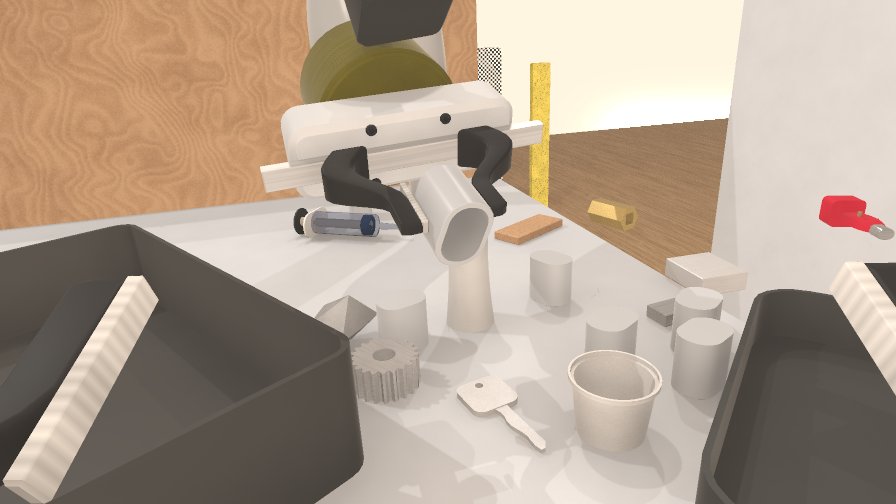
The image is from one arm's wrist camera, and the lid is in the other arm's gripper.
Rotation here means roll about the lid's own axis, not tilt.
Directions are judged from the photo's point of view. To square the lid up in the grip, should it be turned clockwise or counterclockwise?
Counterclockwise
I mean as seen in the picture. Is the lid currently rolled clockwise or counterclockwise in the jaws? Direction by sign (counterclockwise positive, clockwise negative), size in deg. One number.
-18
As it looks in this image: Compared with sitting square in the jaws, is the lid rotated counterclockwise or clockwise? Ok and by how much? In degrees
Clockwise, 18°
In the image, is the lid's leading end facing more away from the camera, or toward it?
Toward
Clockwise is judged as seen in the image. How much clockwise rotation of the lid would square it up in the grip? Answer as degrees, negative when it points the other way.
-18
